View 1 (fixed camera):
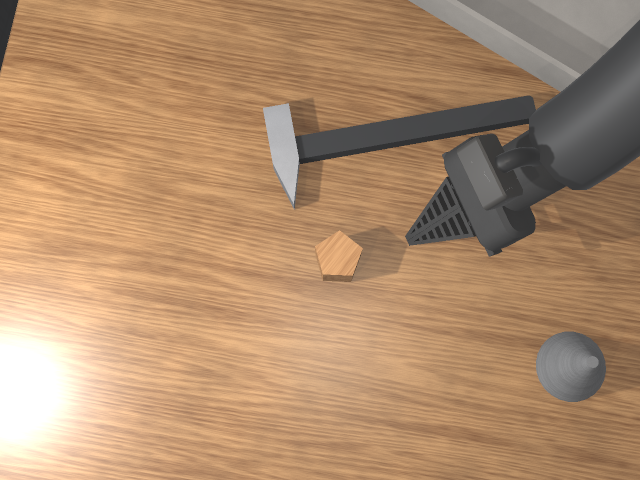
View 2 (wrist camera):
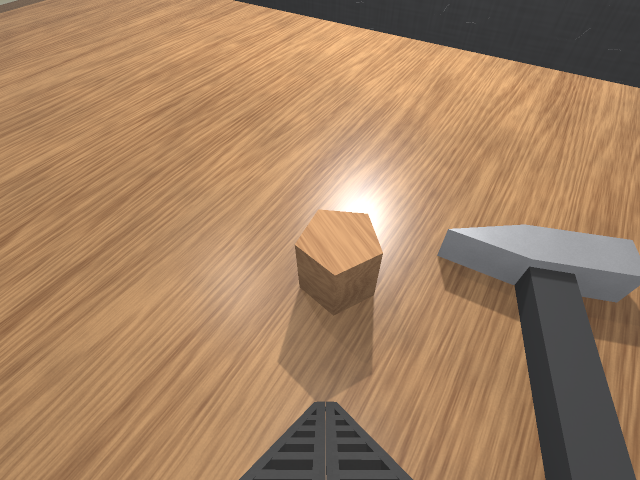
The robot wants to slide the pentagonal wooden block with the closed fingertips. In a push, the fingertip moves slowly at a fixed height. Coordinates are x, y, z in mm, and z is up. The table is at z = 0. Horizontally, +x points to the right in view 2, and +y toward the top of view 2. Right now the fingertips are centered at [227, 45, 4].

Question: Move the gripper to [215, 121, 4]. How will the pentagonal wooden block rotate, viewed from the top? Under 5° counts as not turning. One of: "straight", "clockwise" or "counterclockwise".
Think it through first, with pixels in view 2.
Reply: The push goes from [325, 406] to [303, 262].
In view 2, it goes mostly up.
The center of mass is at [338, 261]. Projected to the push's height, it's at [337, 276].
The push's line passes left of the center of mass.
Pushing up, left of the center of mass, turns it clockwise.
Answer: clockwise
